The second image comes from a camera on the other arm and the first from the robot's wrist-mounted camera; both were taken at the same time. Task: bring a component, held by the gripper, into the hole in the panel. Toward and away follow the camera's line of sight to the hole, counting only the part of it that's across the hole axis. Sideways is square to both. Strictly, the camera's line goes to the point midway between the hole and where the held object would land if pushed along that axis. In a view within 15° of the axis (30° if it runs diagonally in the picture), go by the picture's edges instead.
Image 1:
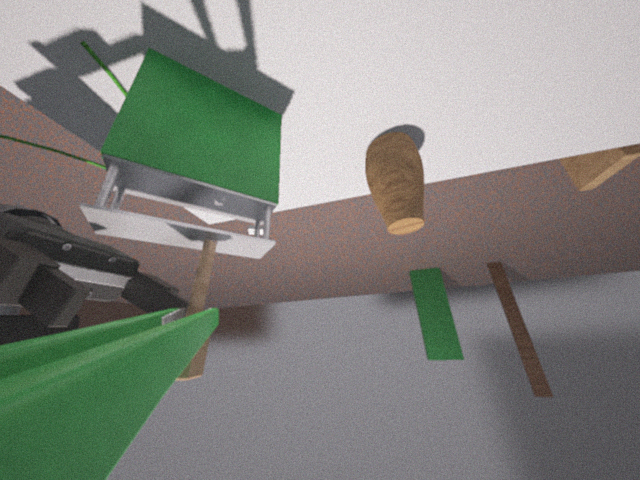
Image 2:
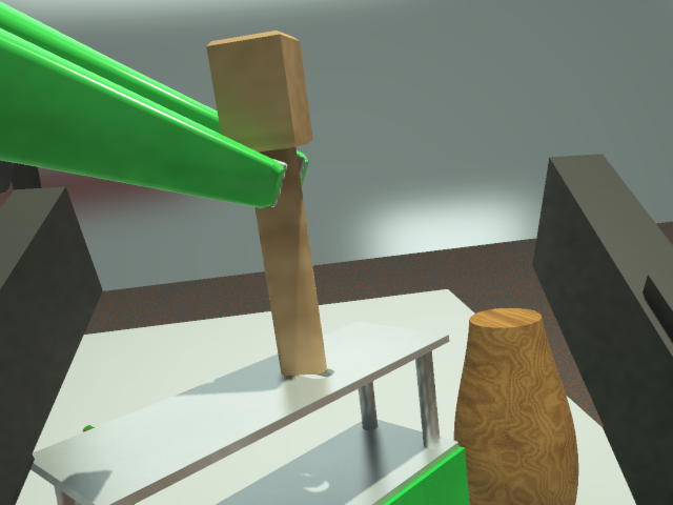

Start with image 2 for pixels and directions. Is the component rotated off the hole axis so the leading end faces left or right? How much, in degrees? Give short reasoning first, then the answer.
Leading end at (304, 370)
50 mm back along its center line: (275, 178)
If it were straight, that would be at (279, 176)
The difference has a component of 4.2 px left
At about 4.11 px/mm, that's 4.2 / 4.11 = 1.0 mm
Its back end leans asin(1.0 / 50) = 1° that way, so its leading end points right
Final answer: 1° right

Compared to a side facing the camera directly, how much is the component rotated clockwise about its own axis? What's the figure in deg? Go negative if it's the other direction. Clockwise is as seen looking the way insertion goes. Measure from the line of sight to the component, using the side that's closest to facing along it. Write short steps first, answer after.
Across its leading end, its midline runs from (281, 371) to (326, 369)
Square to the camera, that would run from (280, 374) to (327, 366)
So it's rolled about 17° clockwise
Final answer: 17

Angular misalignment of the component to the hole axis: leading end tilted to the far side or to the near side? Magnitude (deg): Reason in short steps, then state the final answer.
If it were straight, the component would be seen about 71° from end-on
It's seen about 68° from end-on
Its back end leans 71 - 68 = 3° to the near side, so its leading end points to the far side
Final answer: 3° to the far side

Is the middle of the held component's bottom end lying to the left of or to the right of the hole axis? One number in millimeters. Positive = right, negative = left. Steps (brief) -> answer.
Leading end at (304, 370), hole at (311, 371)
Gap along the axis ≈ 0.3 mm
Pushed straight in, it lands at (304, 371)
Its miss has a component of 7.2 px left
Scale that way ≈ 3.89 px/mm
Offset = 7.2 / 3.89 = 1.9 mm
Final answer: -1.9

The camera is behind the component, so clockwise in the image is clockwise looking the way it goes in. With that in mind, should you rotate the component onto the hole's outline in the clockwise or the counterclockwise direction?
Rotate it in the clockwise direction.

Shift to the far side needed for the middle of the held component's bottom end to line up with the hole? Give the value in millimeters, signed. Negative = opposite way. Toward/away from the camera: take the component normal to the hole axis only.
-0.5
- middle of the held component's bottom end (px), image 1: (210, 243)
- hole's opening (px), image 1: (211, 243)
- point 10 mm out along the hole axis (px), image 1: (209, 256)
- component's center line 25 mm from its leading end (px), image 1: (202, 277)
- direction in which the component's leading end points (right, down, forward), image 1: [0.01, -0.91, 0.41]
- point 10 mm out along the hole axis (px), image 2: (306, 334)
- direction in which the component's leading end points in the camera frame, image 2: [0.13, 0.97, 0.20]
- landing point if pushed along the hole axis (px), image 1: (210, 242)

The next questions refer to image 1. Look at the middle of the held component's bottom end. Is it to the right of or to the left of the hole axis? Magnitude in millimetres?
0.9 mm left
